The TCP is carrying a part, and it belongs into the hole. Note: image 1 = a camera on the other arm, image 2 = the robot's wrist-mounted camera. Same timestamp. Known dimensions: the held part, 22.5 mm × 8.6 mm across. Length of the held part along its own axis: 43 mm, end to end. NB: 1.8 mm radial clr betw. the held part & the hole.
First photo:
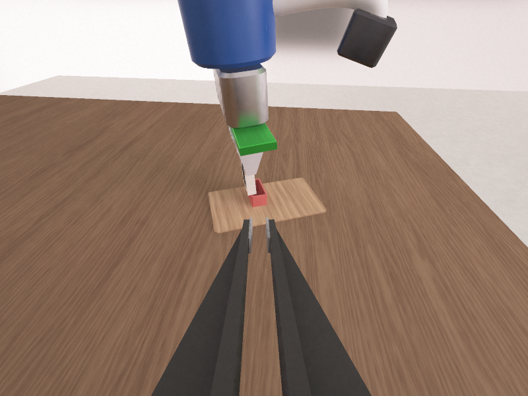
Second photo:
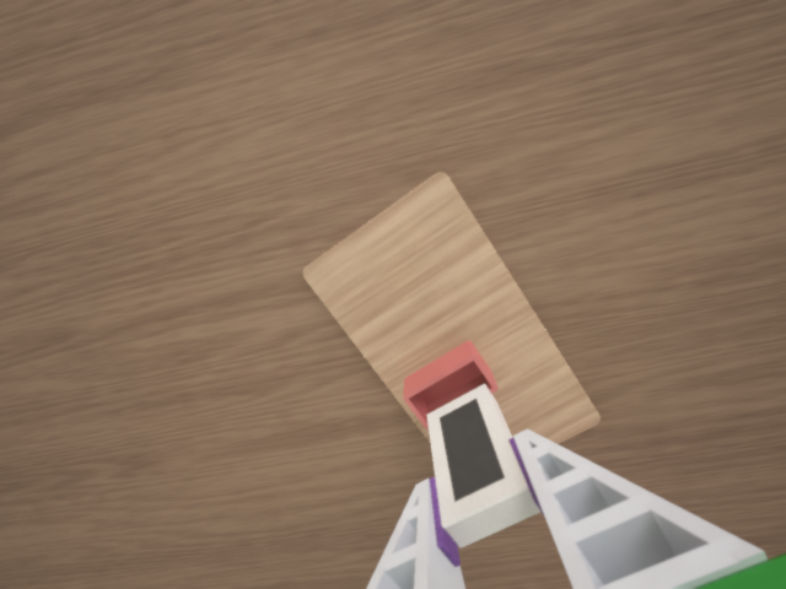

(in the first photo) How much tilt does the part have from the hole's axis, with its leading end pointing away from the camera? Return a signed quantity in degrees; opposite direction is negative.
+1.8
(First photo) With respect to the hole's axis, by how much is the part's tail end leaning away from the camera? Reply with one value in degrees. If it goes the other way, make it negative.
-1.8
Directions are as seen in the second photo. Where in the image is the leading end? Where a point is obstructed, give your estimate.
(461, 407)
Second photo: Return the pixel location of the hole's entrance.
(450, 393)
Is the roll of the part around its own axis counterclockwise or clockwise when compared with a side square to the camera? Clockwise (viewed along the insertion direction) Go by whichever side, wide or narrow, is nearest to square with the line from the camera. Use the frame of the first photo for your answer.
counterclockwise
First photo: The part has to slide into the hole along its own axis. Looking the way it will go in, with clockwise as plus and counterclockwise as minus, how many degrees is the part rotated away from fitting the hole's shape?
+2.0°
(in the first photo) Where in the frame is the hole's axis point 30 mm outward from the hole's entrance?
(255, 161)
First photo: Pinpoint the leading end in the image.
(249, 188)
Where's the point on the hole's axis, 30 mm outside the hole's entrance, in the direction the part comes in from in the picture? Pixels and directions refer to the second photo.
(460, 452)
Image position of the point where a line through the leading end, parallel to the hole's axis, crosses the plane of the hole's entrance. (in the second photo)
(461, 406)
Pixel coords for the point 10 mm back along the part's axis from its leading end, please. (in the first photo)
(248, 180)
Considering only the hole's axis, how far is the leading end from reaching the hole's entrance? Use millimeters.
1 mm
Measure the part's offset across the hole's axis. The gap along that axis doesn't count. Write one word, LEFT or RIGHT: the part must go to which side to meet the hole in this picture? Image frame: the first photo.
RIGHT
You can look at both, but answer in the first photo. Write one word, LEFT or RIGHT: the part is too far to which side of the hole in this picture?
LEFT
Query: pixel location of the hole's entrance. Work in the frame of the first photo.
(256, 187)
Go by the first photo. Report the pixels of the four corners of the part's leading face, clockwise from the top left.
(244, 182), (251, 181), (256, 193), (248, 195)
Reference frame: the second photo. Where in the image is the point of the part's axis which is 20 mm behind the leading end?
(473, 449)
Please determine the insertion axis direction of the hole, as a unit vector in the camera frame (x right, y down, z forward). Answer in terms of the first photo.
[-0.01, 0.77, 0.63]
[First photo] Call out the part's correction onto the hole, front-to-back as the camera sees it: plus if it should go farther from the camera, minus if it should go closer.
+2 mm
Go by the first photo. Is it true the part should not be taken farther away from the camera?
No
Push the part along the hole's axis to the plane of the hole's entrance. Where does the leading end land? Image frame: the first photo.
(249, 188)
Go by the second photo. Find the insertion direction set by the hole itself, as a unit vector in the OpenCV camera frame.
[0.06, -0.27, 0.96]
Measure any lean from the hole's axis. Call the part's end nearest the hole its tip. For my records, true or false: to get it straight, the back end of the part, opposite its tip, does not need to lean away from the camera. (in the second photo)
True
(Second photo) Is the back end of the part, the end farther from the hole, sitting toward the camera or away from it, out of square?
Away from it
